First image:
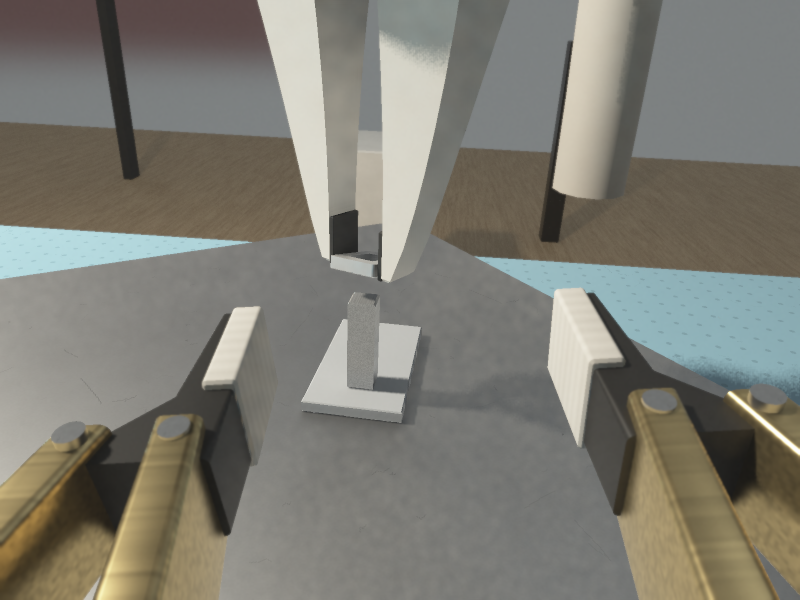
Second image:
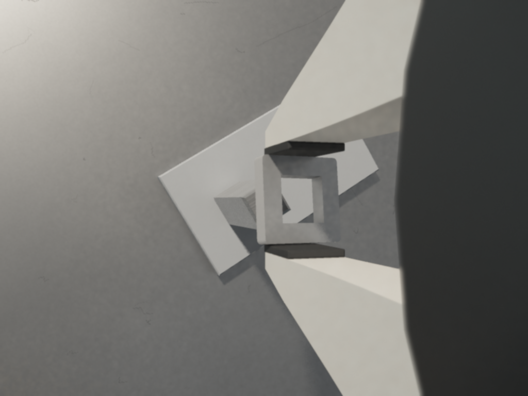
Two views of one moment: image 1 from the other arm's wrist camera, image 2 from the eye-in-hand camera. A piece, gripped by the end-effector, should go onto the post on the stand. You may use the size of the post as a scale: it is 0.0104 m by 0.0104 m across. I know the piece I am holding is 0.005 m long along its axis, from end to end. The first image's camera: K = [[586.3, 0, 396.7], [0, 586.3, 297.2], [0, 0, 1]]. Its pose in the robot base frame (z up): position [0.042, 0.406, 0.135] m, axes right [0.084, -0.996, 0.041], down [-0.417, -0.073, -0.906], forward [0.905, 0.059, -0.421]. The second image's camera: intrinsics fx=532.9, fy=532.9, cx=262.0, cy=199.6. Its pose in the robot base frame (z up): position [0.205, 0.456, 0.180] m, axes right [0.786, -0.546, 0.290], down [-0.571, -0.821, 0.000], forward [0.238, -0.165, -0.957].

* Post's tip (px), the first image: (364, 298)
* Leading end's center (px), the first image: (370, 269)
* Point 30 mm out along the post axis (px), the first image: (365, 220)
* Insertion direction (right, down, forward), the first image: [-0.04, 0.91, 0.42]
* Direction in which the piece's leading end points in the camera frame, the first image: [-0.07, 0.97, 0.23]
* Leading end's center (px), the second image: (293, 201)
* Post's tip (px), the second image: (267, 203)
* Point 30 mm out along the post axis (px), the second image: (308, 204)
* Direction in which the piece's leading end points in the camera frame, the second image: [-0.45, 0.11, 0.89]
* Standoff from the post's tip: 10 mm
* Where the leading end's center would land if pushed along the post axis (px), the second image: (280, 201)
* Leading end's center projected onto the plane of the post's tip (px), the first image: (369, 294)
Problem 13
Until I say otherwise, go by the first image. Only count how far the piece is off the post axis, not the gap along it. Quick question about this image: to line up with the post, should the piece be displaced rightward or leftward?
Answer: It should be displaced leftward.
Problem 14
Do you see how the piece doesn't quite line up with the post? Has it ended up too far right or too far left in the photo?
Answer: It's ended up too far right.
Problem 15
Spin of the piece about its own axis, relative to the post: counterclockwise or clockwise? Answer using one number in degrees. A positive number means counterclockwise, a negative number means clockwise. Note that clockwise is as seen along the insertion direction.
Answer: -31
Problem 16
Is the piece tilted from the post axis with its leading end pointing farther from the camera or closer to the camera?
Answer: Closer
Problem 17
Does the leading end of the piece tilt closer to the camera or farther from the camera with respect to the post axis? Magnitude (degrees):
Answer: 11° closer
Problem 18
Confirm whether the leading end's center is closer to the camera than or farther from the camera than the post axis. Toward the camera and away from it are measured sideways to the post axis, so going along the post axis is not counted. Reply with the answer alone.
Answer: Farther
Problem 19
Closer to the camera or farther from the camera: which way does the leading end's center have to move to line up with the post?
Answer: Closer
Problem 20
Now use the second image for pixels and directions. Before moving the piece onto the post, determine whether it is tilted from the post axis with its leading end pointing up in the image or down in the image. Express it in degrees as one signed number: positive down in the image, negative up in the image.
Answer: 6
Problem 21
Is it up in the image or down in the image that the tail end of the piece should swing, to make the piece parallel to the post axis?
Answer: Down
